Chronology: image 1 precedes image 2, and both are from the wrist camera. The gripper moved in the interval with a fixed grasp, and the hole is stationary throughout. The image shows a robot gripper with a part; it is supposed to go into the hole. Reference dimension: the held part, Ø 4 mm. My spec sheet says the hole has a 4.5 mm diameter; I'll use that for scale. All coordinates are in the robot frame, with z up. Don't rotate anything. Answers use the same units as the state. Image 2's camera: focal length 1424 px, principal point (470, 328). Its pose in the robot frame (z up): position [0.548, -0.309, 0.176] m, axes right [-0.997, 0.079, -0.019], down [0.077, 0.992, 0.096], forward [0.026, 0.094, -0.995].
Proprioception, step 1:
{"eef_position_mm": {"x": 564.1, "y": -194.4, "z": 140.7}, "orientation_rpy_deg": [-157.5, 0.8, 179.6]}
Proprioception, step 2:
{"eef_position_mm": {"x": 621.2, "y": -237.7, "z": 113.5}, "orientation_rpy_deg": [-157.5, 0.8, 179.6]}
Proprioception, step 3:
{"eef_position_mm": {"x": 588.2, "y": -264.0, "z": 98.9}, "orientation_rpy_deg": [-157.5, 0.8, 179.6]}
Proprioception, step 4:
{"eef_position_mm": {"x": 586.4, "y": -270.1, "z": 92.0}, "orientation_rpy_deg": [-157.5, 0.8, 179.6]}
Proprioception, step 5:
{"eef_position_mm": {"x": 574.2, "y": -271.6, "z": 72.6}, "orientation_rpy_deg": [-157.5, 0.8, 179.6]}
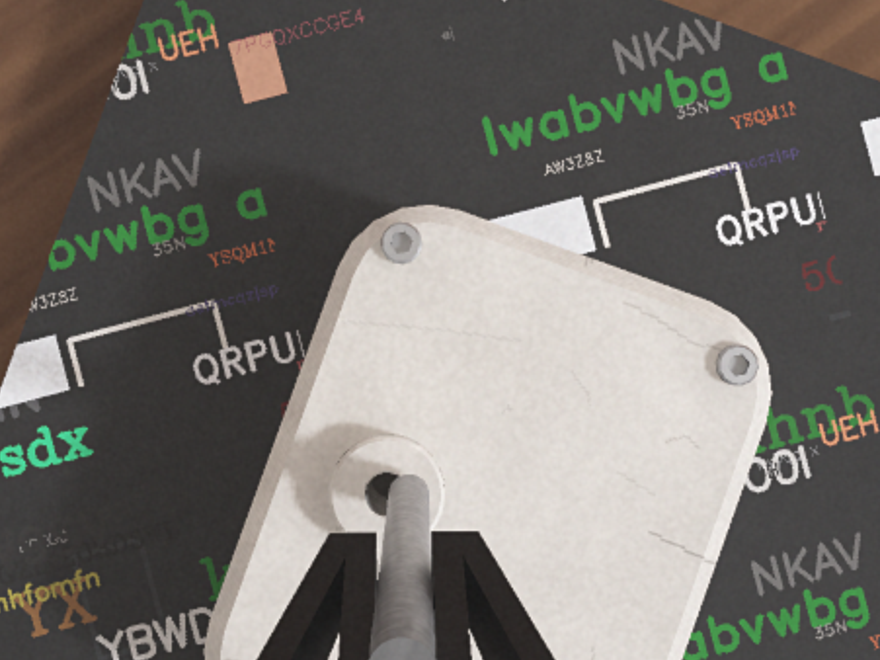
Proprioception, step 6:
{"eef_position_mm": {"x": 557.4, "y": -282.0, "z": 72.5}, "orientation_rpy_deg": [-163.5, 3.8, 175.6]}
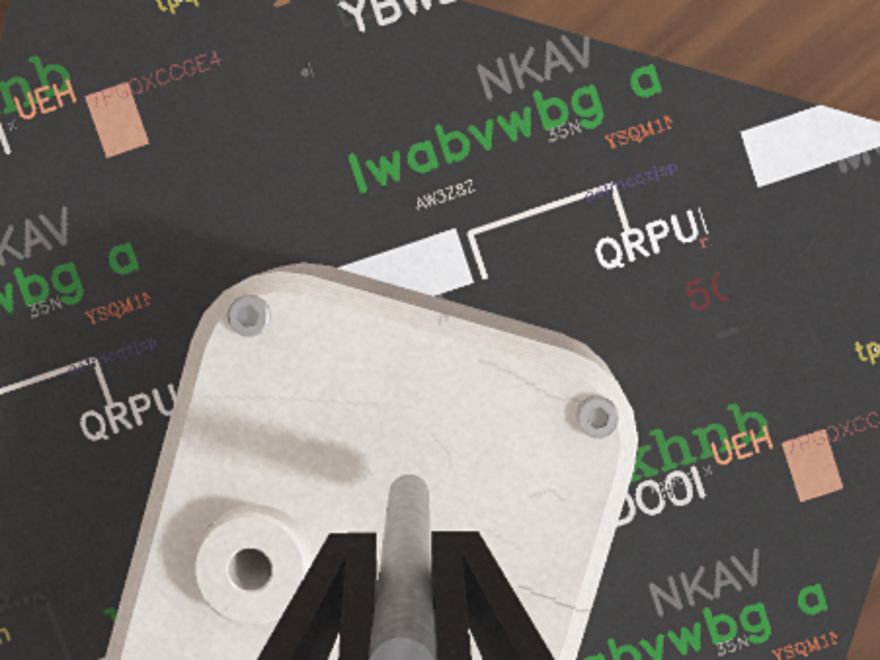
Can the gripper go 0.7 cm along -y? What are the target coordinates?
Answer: {"x": 557.4, "y": -289.0, "z": 72.5}
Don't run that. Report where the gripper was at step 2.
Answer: {"x": 621.2, "y": -237.7, "z": 113.5}
